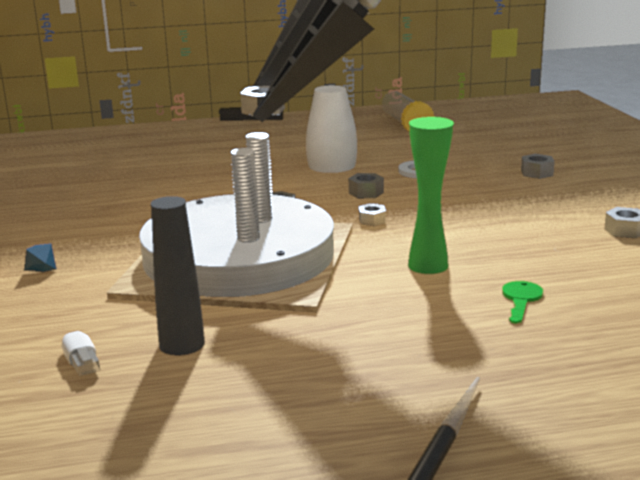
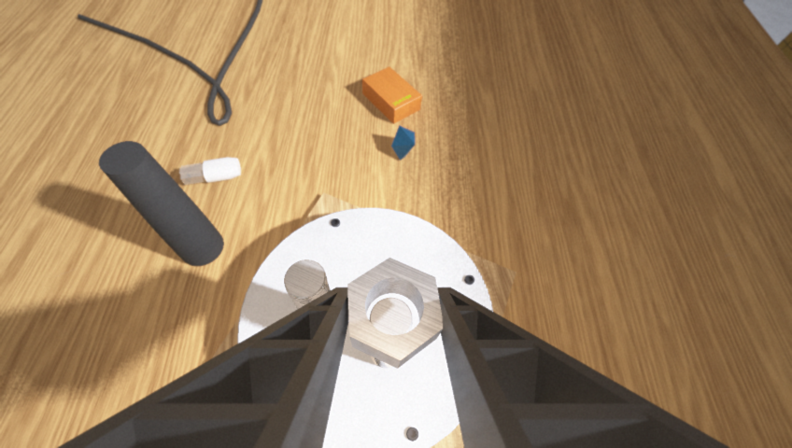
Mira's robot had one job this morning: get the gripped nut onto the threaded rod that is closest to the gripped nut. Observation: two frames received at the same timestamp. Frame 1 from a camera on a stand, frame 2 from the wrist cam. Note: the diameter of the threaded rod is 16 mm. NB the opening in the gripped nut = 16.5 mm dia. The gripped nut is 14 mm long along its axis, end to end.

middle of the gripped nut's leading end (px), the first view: (263, 111)
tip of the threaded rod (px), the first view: (257, 135)
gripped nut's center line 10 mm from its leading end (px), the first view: (262, 96)
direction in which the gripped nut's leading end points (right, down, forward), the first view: [0.03, 0.92, 0.39]
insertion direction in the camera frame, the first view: [0.03, 0.92, 0.39]
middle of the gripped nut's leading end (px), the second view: (392, 318)
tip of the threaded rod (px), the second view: (391, 317)
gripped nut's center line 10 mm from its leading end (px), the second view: (394, 309)
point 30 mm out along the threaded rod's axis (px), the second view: (395, 288)
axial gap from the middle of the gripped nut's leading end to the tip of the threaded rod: 17 mm
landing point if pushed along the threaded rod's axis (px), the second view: (390, 332)
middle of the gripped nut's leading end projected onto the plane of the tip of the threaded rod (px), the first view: (264, 135)
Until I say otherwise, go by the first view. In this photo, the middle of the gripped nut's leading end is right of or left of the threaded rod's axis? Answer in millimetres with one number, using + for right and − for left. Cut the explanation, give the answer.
5
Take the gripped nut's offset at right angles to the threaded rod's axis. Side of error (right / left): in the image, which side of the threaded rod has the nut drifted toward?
Right
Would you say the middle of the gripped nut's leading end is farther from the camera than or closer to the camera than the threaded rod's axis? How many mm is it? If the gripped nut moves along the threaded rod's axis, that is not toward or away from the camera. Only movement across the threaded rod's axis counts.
1 mm farther
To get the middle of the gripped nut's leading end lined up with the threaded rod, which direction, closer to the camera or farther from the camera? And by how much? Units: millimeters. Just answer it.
1 mm closer
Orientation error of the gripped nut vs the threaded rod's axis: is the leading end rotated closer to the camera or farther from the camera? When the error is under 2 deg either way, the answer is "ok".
ok
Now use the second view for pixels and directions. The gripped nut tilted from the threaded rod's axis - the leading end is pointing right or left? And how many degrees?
0 deg
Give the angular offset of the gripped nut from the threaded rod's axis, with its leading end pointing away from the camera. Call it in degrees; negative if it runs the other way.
0
